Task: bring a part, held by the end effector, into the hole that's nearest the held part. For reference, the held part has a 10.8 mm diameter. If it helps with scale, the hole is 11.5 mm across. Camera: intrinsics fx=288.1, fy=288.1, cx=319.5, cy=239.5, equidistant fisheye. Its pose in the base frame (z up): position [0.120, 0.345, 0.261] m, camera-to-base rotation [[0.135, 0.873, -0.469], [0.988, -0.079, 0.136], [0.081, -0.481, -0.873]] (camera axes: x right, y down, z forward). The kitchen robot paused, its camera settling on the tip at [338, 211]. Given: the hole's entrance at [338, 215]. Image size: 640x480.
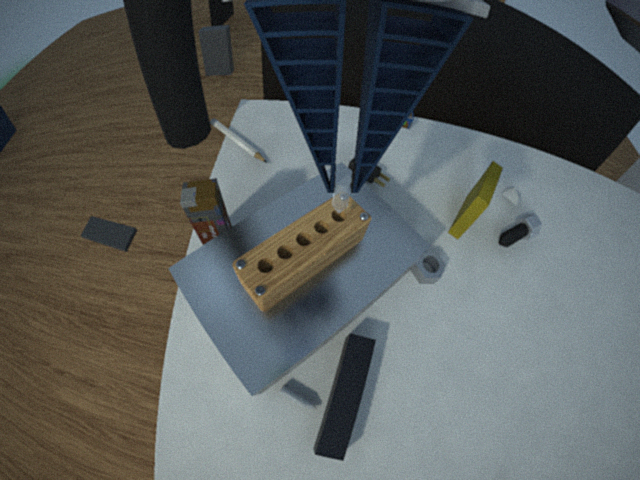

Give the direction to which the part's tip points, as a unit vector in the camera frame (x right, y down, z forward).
[-0.02, 0.47, 0.88]
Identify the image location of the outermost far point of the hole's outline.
[340, 209]
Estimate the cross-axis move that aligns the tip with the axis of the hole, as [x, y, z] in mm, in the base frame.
[-4.7, 2.4, 0.0]
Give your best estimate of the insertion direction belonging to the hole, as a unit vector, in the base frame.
[0.00, 0.00, -1.00]
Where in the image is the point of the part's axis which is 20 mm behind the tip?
[341, 194]
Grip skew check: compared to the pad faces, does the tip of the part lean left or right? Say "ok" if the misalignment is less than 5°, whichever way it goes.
ok
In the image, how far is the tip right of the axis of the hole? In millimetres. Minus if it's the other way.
-0.5
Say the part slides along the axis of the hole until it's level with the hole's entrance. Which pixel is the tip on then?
[336, 221]
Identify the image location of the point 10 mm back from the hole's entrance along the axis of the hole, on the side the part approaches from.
[340, 208]
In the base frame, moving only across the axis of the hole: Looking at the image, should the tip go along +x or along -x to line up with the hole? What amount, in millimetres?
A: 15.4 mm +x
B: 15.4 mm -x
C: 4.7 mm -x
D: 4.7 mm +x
C
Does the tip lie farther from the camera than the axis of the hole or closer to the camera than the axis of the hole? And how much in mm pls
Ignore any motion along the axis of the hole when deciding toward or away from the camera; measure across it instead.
5.3 mm closer
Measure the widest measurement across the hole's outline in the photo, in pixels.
15
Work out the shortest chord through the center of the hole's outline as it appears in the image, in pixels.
12
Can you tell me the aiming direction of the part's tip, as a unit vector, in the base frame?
[0.00, 0.06, -1.00]
